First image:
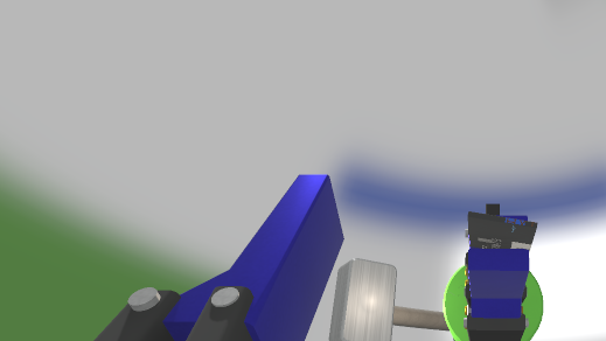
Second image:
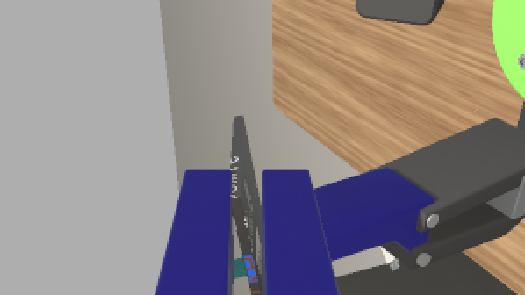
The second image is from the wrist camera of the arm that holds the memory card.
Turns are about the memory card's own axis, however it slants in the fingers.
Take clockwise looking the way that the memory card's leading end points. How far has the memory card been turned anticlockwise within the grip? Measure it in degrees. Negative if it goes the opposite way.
10
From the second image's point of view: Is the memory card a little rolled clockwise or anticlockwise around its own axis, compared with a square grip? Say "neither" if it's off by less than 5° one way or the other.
Anticlockwise
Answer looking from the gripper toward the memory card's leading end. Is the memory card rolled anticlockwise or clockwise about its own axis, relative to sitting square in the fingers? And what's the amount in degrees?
10° anticlockwise
